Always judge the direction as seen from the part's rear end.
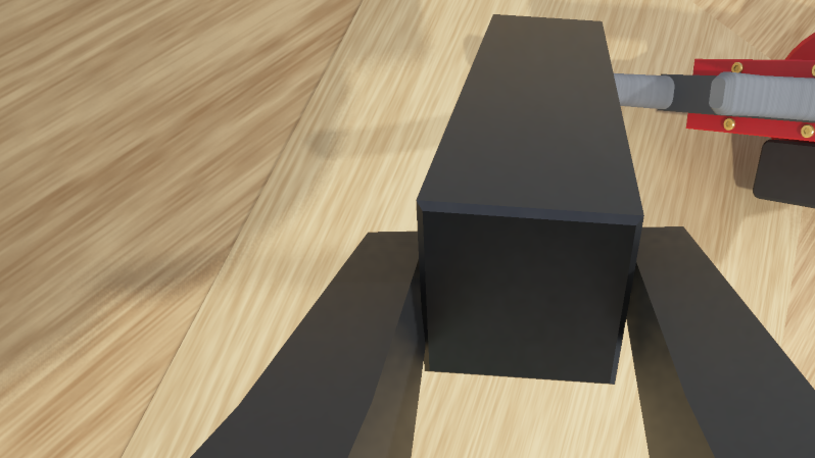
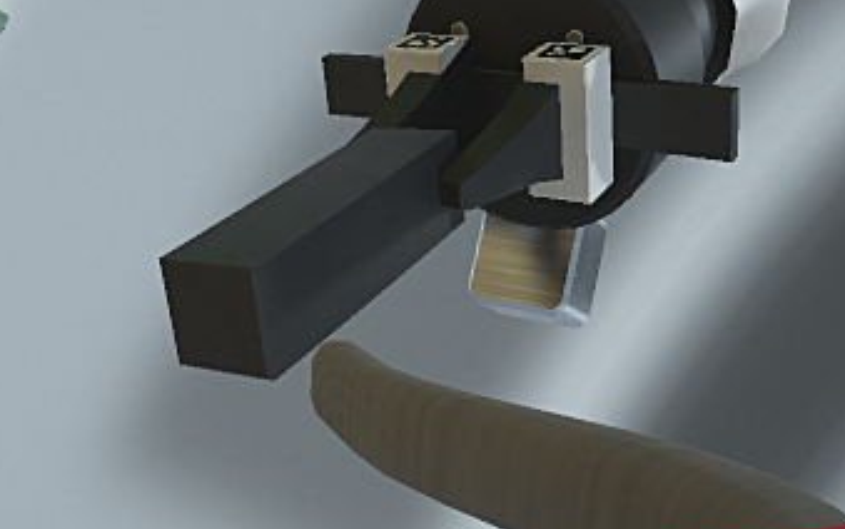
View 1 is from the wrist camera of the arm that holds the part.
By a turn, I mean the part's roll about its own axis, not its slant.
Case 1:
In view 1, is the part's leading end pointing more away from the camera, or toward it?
away
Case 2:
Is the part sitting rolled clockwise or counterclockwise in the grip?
clockwise
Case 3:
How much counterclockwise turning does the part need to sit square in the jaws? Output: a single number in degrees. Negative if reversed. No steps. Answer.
+4
